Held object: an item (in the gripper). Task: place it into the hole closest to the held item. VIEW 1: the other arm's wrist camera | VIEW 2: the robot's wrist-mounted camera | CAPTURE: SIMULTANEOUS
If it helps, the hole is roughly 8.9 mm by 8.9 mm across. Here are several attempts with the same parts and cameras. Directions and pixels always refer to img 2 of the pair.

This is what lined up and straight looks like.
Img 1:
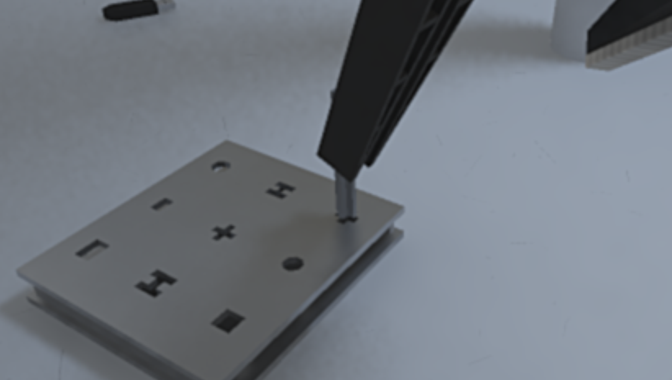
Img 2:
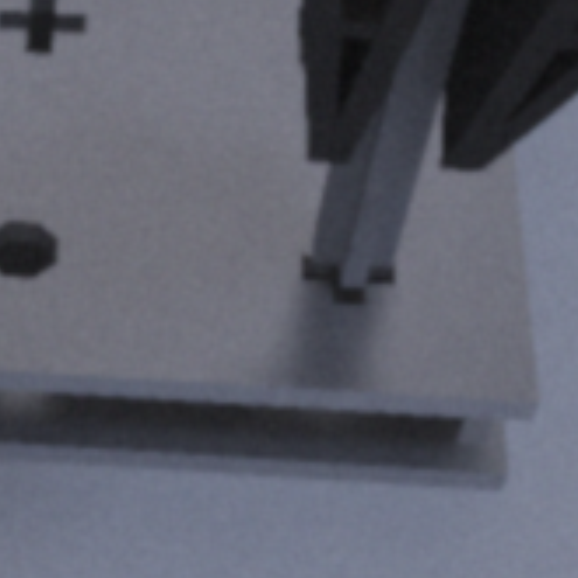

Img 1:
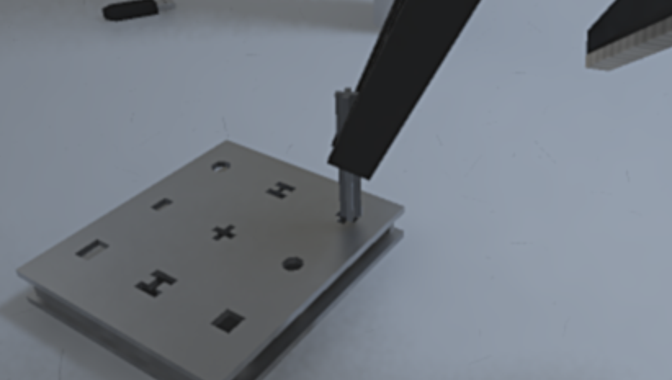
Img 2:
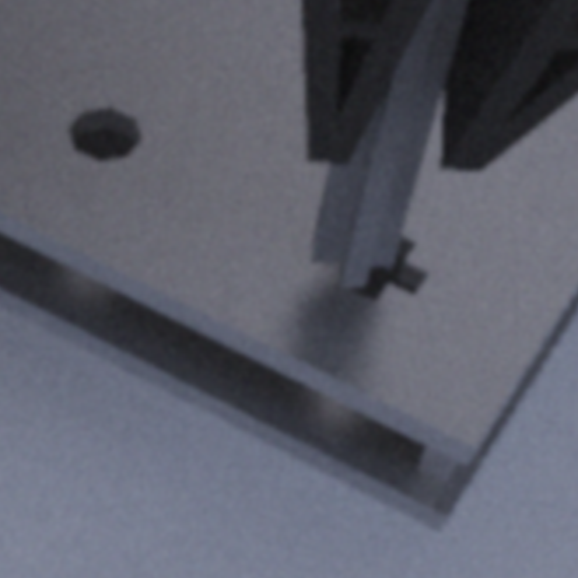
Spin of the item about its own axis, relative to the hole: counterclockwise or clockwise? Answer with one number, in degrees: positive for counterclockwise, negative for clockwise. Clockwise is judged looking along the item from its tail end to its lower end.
29
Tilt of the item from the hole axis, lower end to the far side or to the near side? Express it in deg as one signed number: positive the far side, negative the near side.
0
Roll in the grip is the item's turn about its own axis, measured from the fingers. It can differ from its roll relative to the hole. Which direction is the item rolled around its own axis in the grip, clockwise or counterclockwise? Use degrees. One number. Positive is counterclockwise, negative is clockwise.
0

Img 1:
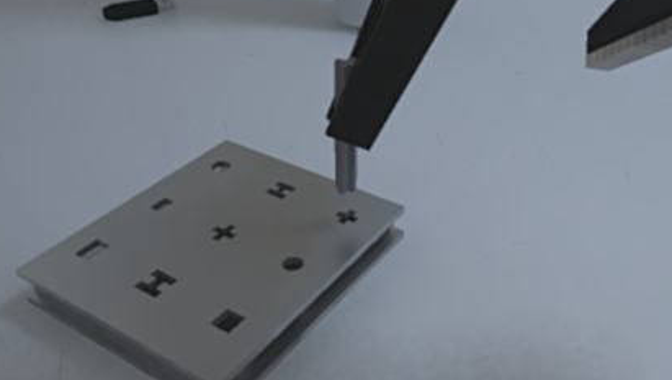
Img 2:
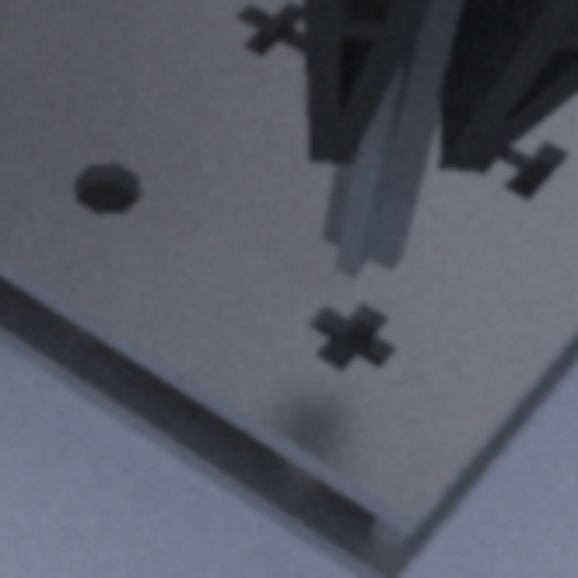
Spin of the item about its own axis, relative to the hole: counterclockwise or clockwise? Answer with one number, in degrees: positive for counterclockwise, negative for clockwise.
8
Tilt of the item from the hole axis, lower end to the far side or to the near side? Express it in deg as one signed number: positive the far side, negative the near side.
3
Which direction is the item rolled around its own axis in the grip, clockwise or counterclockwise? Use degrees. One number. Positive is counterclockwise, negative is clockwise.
-27

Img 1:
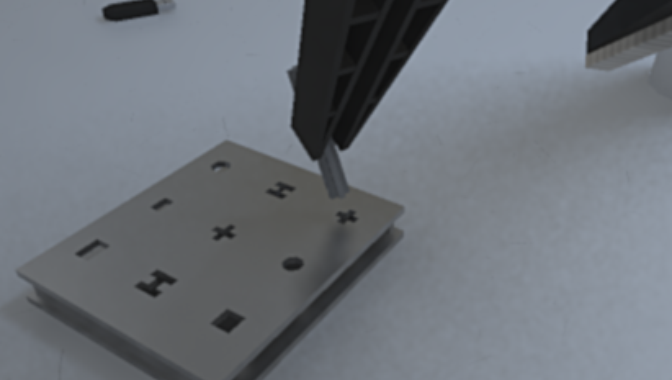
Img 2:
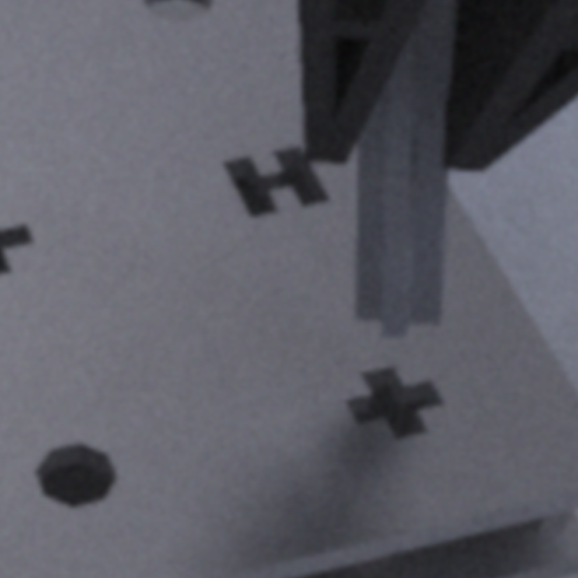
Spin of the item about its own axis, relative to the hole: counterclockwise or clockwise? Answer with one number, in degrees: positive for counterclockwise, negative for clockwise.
-32
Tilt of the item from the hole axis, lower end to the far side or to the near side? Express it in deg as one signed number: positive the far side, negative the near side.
-15
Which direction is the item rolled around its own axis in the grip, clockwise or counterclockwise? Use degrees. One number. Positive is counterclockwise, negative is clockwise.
-14

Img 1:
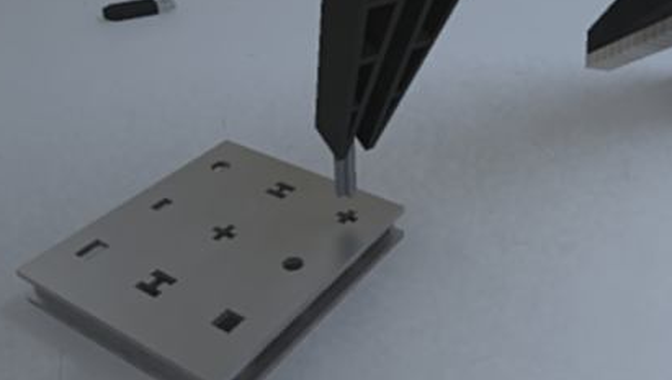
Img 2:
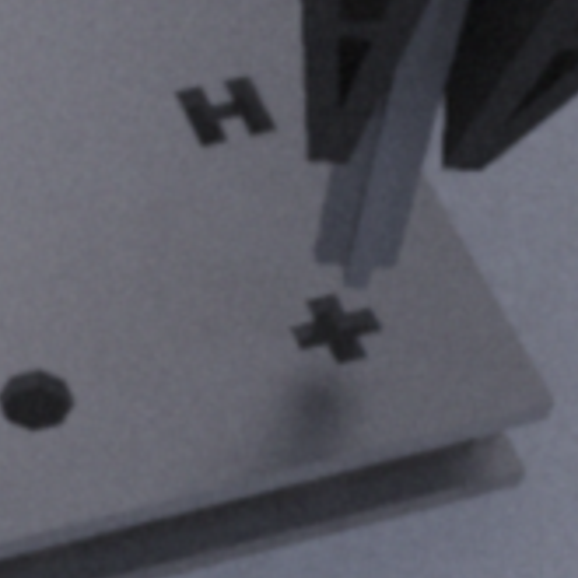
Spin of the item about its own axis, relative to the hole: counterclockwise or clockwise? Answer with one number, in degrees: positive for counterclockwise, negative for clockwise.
-21
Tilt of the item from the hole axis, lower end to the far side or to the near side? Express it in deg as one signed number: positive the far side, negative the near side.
0
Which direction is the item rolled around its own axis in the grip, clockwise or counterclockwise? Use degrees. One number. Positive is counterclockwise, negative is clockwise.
0

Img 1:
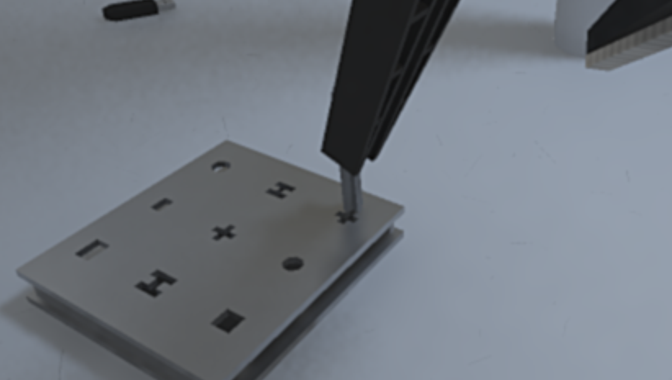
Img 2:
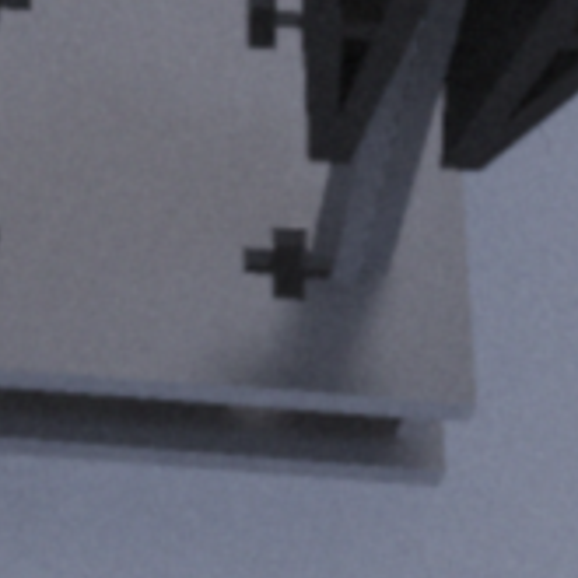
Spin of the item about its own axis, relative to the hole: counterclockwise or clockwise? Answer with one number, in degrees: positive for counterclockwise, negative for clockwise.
-16
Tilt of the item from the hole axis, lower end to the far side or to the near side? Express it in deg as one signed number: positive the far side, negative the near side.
-2
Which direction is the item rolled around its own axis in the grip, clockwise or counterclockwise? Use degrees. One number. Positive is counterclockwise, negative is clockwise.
-16
